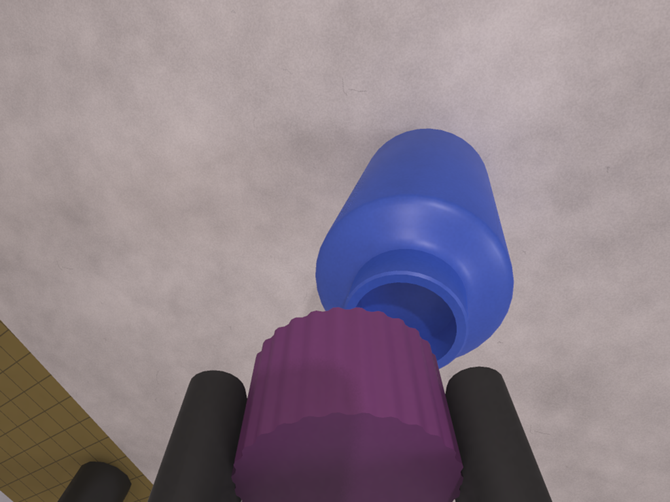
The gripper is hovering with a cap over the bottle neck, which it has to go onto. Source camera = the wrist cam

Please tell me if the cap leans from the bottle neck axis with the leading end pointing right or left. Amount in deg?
Left, 13°
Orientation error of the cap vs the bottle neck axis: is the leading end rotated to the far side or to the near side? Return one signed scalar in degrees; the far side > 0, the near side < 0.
-5
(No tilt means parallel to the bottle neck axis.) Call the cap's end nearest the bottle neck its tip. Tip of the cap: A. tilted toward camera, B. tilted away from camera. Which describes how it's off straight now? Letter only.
A
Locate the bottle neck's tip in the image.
(403,327)
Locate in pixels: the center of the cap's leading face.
(345,377)
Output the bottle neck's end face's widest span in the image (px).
122 px
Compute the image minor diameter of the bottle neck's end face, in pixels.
98 px
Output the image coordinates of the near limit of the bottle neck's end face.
(416,276)
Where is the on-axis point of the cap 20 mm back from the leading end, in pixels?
(347,468)
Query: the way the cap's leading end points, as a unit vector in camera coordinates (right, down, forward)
[0.01, -0.54, 0.84]
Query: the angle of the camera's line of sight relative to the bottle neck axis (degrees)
36°
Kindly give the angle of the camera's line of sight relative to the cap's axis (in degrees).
49°
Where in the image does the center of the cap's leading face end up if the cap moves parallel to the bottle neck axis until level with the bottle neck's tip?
(362,318)
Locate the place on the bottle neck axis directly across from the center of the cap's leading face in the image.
(394,388)
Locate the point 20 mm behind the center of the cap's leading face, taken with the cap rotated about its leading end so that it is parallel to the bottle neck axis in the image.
(321,457)
